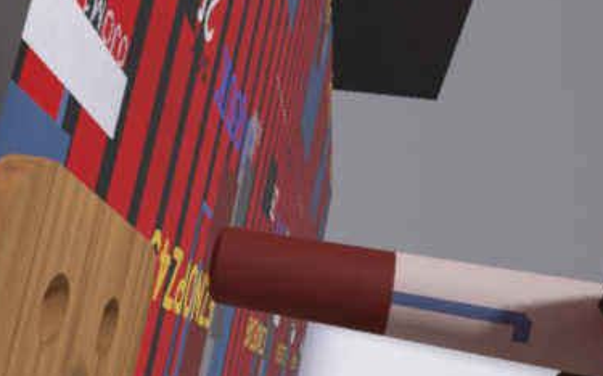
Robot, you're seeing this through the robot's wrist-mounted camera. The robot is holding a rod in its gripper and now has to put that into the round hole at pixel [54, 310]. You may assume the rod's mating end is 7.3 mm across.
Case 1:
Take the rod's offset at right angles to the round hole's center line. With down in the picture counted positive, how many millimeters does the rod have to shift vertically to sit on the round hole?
8.0 mm

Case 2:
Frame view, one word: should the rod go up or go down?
down

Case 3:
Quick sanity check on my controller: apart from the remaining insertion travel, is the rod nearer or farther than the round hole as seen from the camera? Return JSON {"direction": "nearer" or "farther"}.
{"direction": "nearer"}

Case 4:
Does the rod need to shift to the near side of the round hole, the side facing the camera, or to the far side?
far

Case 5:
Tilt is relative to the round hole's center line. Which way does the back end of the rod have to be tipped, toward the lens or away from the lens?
Toward the lens

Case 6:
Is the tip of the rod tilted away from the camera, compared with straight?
No

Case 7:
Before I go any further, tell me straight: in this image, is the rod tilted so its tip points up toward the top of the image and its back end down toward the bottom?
No

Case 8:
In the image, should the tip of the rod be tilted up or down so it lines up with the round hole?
up

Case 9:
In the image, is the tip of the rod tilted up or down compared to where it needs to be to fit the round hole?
down
